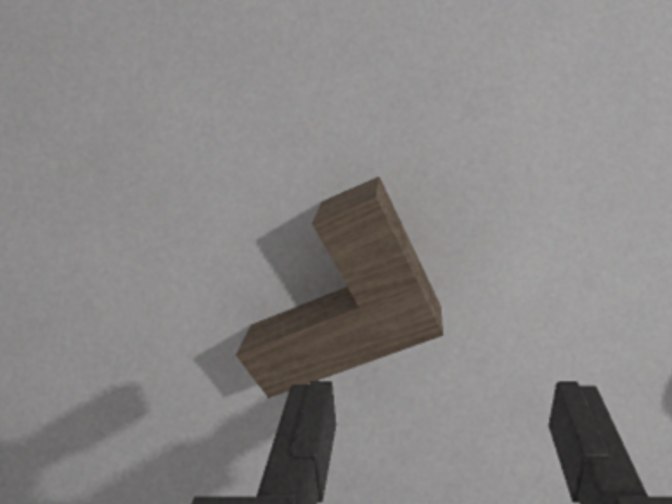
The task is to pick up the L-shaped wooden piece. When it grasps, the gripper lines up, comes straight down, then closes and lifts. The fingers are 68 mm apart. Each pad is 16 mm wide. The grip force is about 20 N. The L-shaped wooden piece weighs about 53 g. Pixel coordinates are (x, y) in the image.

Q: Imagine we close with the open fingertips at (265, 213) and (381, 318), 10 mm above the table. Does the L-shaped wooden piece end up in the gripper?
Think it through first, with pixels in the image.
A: Way in: a finger hits the L-shaped wooden piece at (376, 355).
Answer: No
